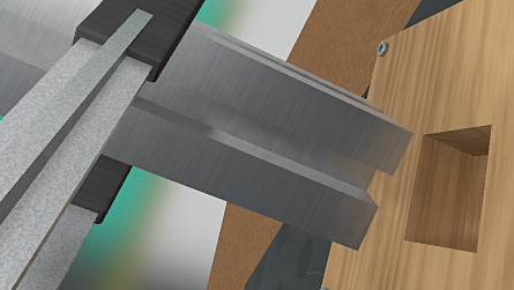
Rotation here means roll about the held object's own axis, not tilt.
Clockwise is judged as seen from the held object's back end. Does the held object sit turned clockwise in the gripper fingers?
no

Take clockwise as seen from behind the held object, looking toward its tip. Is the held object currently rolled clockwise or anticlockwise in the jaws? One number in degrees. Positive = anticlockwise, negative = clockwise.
+31.3

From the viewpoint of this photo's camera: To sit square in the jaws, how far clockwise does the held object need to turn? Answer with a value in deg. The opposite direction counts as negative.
+31.3
